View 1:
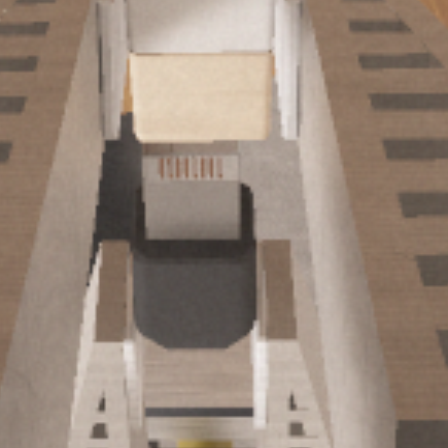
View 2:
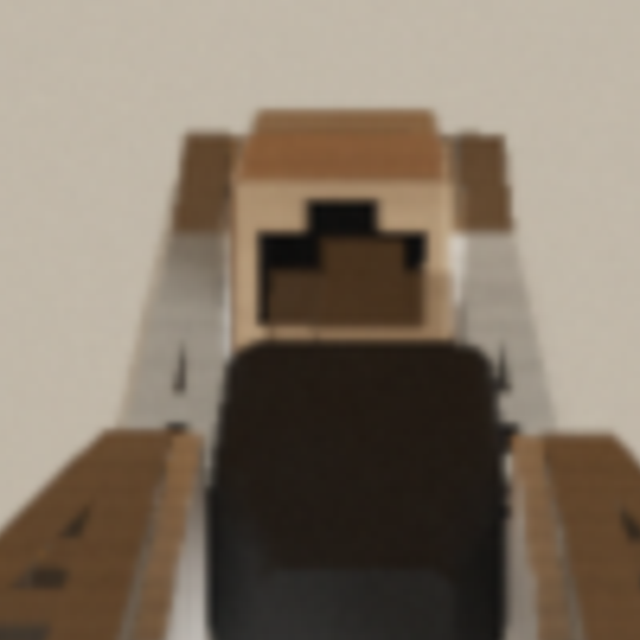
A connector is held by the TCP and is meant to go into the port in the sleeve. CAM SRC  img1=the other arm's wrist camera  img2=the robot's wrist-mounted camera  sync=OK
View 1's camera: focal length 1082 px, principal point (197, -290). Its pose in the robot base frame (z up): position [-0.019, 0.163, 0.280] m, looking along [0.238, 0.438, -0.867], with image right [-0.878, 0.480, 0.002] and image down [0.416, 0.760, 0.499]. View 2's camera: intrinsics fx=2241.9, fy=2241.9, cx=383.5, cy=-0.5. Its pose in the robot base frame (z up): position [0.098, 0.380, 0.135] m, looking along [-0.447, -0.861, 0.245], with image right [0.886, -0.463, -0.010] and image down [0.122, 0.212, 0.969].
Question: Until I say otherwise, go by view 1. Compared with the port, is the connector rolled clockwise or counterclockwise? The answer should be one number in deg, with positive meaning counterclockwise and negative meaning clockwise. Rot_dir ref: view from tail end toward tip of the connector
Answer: 0

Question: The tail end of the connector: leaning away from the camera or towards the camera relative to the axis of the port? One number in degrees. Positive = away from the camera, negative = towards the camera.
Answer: -11

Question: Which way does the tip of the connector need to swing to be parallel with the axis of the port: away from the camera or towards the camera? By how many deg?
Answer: towards, 11°

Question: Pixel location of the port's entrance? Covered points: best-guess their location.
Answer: (202, 85)

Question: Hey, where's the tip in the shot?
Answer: (190, 132)

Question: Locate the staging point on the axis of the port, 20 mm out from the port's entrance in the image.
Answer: (203, 178)

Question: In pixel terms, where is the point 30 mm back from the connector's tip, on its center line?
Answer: (195, 295)

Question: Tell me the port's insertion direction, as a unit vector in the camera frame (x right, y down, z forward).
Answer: [-0.01, -0.80, -0.60]

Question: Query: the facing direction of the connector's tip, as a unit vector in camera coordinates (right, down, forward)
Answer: [-0.02, -0.90, -0.44]

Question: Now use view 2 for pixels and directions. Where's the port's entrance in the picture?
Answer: (340, 279)

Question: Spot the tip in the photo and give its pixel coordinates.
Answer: (363, 317)

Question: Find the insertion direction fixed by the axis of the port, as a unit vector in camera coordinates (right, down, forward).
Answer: [-0.01, -0.12, 0.99]

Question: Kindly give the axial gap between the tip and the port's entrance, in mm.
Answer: 10 mm

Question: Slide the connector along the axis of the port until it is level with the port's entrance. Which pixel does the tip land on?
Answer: (363, 280)

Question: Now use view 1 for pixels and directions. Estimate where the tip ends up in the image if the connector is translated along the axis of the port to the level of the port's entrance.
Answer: (189, 86)
